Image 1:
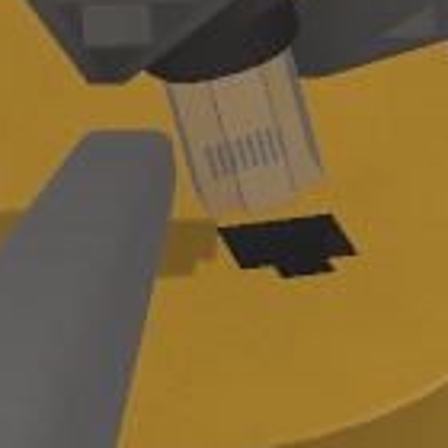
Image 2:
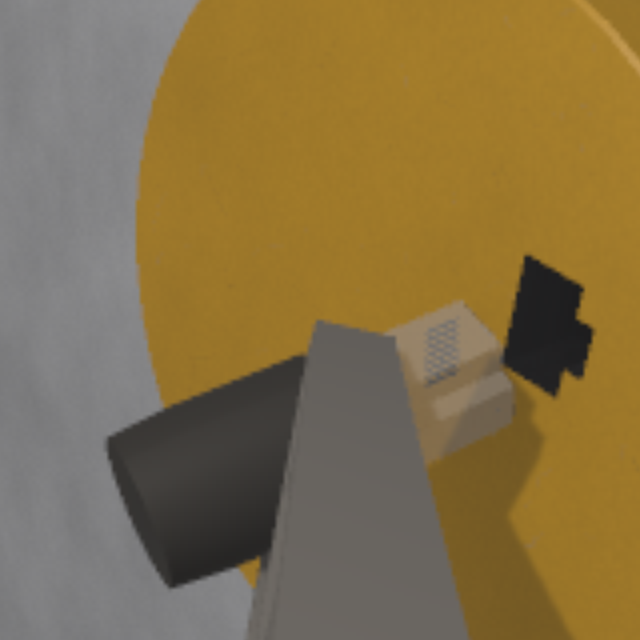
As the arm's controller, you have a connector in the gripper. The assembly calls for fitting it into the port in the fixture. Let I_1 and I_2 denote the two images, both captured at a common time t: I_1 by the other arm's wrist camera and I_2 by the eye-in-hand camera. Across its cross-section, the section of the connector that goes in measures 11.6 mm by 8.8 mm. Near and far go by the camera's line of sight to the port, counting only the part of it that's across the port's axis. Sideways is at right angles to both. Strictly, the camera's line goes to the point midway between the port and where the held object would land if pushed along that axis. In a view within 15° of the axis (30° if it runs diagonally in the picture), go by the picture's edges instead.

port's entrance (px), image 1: (287, 241)
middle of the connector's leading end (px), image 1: (260, 186)
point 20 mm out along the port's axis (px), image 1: (311, 67)
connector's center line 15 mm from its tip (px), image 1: (221, 48)
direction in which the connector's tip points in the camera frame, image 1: [0.16, 0.85, 0.50]
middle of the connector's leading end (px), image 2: (481, 365)
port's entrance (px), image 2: (541, 326)
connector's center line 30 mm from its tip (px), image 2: (182, 495)
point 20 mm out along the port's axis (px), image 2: (384, 385)
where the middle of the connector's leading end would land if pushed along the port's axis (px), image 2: (525, 348)
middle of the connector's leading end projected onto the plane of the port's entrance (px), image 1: (253, 238)

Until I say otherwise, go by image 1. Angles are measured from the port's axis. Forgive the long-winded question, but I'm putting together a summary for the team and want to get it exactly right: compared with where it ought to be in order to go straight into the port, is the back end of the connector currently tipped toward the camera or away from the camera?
Away

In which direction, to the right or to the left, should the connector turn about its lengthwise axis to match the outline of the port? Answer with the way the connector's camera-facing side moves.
right

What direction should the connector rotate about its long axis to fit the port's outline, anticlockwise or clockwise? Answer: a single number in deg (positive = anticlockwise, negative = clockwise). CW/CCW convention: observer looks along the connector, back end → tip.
+7

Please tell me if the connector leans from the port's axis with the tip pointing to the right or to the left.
right

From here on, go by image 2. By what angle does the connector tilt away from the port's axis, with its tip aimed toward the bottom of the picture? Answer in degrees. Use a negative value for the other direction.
-3
